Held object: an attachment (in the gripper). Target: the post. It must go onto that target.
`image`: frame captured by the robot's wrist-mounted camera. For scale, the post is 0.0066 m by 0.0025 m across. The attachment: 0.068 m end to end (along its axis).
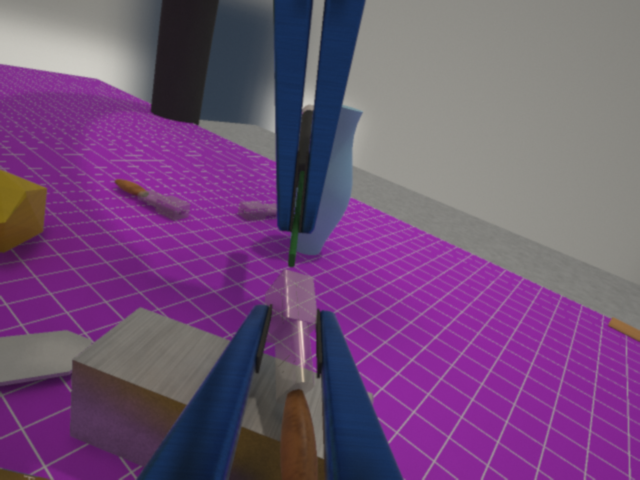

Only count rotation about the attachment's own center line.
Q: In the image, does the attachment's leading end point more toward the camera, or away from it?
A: away
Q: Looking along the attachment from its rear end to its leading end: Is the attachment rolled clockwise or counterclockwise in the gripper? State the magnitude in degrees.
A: clockwise, 25°
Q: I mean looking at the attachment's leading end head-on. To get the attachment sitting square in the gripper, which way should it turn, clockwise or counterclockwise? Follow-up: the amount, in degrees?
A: clockwise, 25°
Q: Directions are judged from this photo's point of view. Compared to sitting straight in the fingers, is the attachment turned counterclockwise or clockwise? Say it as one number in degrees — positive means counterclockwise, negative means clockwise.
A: -25
